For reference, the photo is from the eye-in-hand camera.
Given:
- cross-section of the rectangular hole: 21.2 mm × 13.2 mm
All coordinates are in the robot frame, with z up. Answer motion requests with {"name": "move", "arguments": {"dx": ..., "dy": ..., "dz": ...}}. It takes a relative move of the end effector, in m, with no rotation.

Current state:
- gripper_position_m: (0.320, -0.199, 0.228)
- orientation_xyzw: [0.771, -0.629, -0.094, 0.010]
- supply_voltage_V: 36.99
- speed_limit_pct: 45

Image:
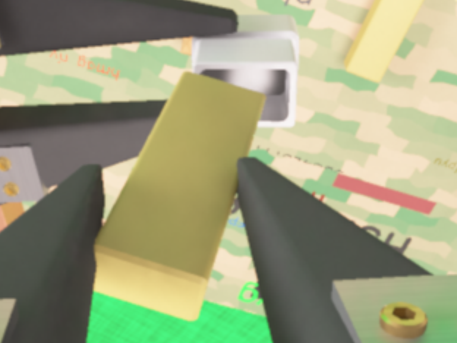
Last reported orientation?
[0.771, -0.629, -0.094, 0.010]
